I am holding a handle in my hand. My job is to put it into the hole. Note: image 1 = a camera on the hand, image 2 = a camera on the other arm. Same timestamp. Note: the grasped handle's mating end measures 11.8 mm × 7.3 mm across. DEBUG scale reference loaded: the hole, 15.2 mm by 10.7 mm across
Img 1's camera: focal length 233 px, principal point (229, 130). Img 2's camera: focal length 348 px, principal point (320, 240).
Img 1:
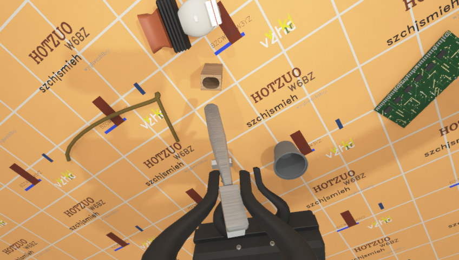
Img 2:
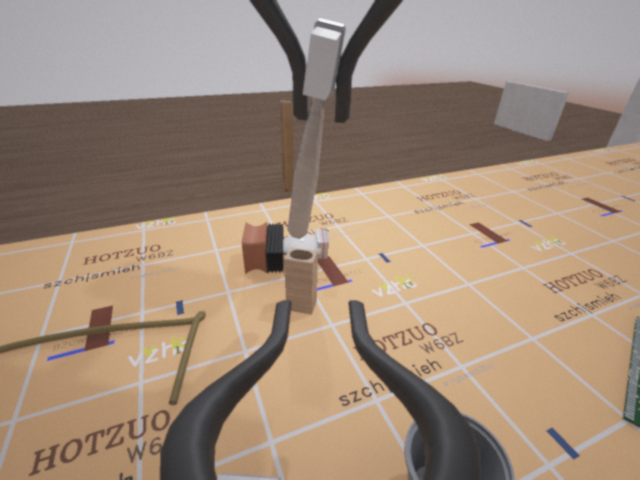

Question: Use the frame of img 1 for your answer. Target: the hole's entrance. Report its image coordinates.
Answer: (210, 83)
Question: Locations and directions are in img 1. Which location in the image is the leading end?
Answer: (210, 105)
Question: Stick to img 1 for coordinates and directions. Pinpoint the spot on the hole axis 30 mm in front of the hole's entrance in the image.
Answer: (208, 94)
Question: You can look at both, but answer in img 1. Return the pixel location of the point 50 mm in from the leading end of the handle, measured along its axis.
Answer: (219, 146)
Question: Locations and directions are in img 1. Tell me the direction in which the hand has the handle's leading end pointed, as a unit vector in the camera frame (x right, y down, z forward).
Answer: [-0.18, -0.63, 0.75]
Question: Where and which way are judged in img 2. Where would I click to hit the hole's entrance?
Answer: (301, 254)
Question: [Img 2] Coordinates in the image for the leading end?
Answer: (296, 235)
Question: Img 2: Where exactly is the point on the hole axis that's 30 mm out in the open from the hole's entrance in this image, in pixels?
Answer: (300, 213)
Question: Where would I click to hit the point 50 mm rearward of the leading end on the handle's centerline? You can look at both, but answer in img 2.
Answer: (308, 162)
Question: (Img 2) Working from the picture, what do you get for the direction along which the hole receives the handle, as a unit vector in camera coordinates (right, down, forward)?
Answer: [-0.02, 0.84, 0.54]
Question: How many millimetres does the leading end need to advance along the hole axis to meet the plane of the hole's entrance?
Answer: 22 mm
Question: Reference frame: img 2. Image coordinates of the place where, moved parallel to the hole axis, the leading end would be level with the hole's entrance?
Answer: (297, 266)
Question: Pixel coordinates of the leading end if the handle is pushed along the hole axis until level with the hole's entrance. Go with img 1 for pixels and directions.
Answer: (212, 96)
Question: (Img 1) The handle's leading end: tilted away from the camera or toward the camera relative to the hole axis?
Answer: Toward
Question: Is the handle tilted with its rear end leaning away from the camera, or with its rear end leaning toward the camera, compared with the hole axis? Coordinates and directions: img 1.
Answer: Away
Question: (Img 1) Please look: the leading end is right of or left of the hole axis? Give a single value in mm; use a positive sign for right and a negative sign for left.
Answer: 3
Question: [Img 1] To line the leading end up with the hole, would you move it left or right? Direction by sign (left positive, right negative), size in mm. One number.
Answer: 3
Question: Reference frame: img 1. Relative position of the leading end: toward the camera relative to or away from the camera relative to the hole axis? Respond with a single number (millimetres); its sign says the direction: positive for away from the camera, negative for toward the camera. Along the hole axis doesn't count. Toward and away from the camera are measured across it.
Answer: 12
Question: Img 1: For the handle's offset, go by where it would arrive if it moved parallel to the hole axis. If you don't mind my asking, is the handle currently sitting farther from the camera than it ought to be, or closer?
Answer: farther
